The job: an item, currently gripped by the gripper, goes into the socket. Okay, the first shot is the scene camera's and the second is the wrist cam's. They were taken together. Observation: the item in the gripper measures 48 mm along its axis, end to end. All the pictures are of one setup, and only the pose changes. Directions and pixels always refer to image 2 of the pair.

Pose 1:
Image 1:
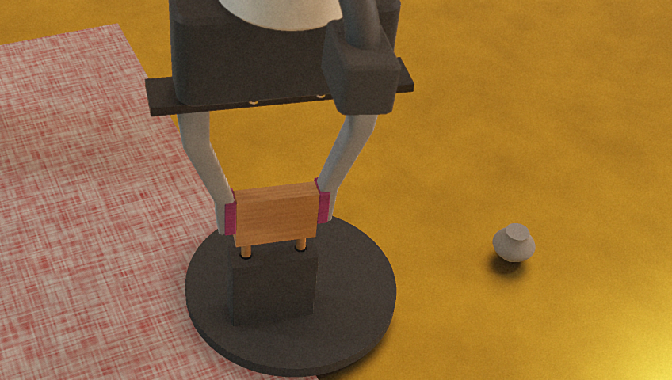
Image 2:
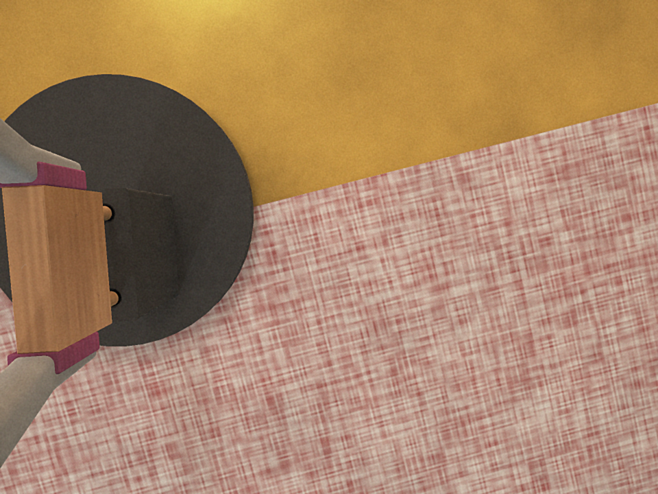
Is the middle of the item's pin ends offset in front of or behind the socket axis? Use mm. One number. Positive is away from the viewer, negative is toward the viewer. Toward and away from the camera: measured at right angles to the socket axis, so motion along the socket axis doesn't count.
0

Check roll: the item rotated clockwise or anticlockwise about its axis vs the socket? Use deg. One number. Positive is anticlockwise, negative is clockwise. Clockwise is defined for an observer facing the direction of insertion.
0
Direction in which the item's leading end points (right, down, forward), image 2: [-0.05, -0.06, 1.00]

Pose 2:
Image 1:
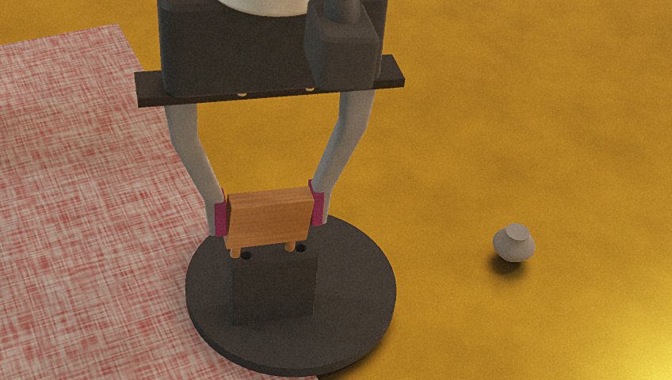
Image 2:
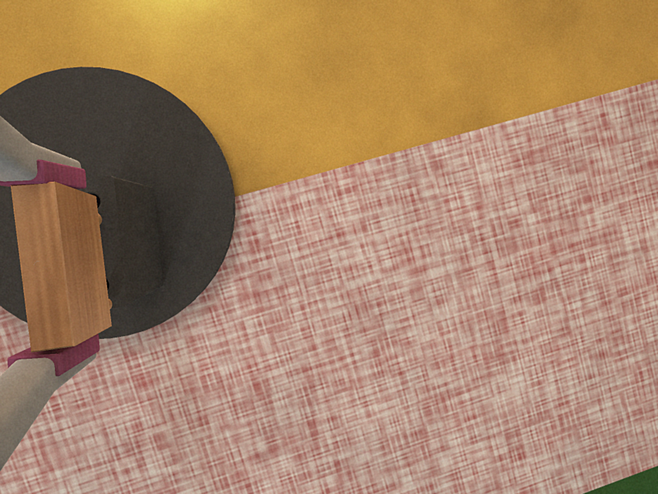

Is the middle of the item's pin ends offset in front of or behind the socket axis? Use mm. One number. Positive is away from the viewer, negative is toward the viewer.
-1

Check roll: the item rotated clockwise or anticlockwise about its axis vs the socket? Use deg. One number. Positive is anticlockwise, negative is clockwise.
2
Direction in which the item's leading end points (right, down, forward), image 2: [-0.19, 0.01, 0.98]

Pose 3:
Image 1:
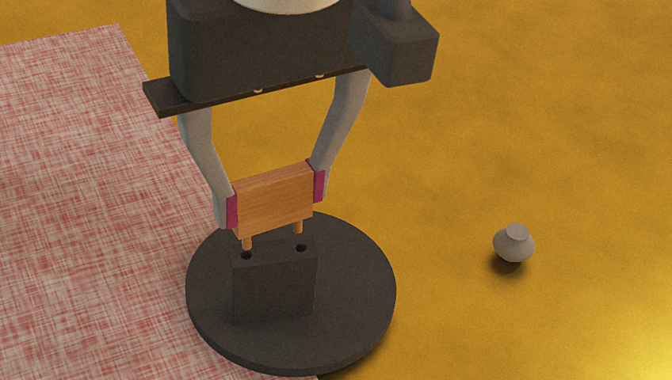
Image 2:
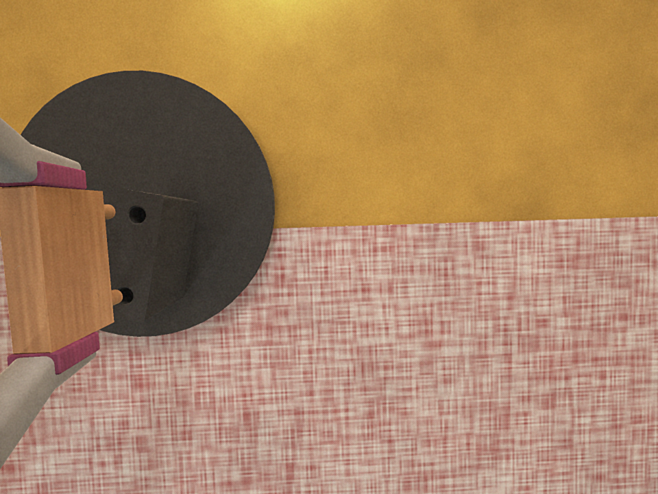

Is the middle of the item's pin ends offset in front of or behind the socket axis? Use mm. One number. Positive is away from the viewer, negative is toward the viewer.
4

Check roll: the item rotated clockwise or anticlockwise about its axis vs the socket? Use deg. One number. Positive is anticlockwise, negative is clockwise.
13
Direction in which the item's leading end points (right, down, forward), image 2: [0.02, -0.08, 1.00]
